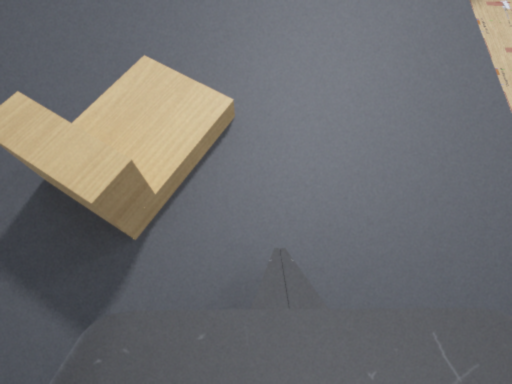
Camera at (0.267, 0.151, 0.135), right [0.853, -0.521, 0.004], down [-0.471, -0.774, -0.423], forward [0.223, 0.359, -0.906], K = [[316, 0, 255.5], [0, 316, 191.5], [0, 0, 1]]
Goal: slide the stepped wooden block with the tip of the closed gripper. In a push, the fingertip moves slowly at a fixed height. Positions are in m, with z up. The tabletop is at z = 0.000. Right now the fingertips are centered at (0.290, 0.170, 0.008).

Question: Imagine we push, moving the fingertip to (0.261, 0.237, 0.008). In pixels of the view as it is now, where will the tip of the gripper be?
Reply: (145, 169)

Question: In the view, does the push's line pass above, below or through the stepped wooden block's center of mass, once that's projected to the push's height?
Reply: Through it

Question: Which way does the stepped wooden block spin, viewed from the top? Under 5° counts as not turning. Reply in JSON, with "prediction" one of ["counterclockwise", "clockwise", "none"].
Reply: {"prediction": "none"}
